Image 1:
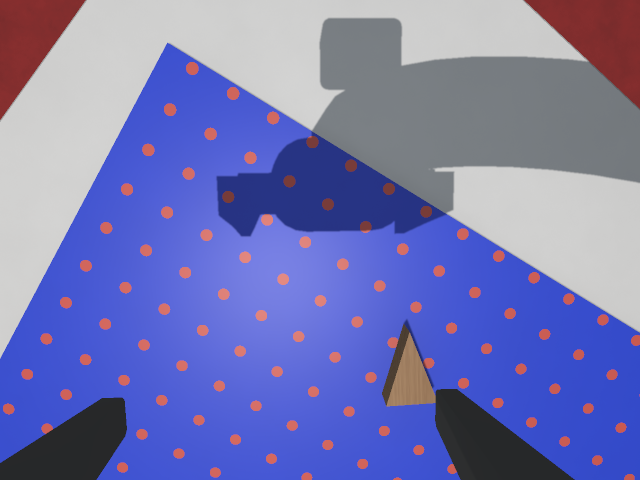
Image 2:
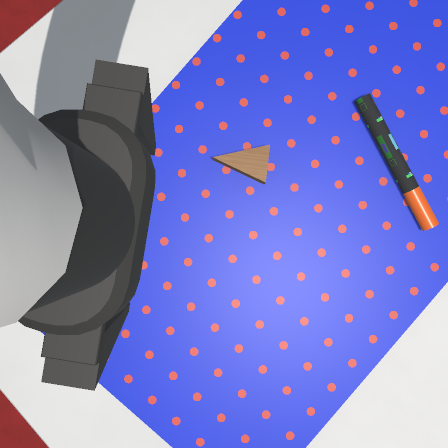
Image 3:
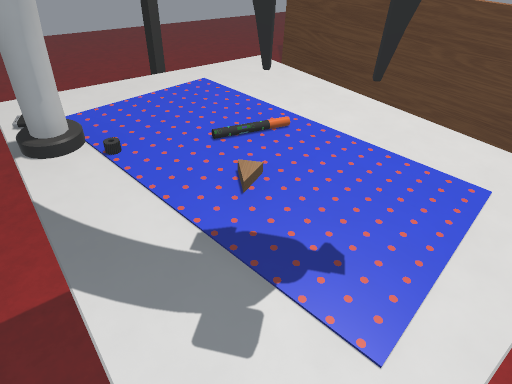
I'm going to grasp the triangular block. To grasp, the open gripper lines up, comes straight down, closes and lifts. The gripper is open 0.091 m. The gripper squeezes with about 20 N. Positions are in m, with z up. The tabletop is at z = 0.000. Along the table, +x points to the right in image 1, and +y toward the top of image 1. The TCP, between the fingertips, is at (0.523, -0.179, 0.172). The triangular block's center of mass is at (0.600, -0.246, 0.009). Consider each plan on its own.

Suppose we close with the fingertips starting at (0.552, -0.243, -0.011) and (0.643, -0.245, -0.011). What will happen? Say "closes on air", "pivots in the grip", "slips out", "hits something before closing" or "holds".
hits something before closing

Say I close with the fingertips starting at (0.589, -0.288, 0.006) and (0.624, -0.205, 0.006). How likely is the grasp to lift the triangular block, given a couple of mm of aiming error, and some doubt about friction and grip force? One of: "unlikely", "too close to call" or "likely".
too close to call

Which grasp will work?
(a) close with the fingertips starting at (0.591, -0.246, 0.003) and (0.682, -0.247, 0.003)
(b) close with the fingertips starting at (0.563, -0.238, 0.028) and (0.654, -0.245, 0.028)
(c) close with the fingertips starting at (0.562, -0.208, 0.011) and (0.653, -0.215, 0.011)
(c)

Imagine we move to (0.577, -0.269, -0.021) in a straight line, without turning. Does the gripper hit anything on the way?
Yes

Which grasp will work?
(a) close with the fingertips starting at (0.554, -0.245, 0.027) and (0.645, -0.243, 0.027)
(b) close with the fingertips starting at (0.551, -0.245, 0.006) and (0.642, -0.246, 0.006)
(b)
